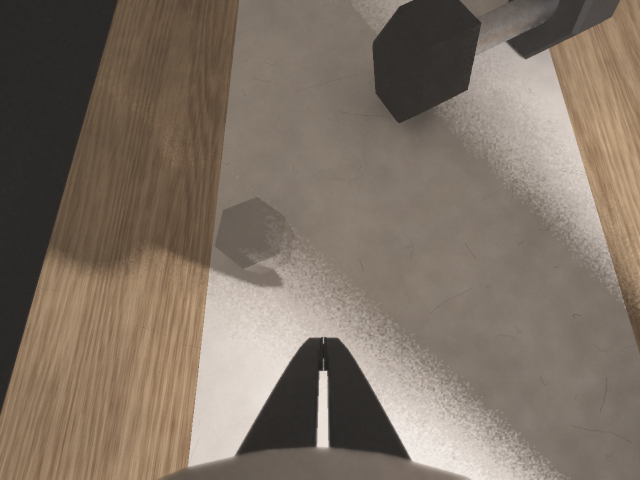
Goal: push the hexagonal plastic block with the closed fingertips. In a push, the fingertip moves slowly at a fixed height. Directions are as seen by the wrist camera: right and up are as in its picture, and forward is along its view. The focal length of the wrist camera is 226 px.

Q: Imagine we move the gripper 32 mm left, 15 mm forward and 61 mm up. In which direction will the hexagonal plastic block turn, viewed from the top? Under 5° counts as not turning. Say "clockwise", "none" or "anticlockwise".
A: anticlockwise

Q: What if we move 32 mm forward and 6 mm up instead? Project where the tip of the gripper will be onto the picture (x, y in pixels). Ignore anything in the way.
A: [322, 311]

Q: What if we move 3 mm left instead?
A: [317, 340]

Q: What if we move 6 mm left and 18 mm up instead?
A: [312, 309]
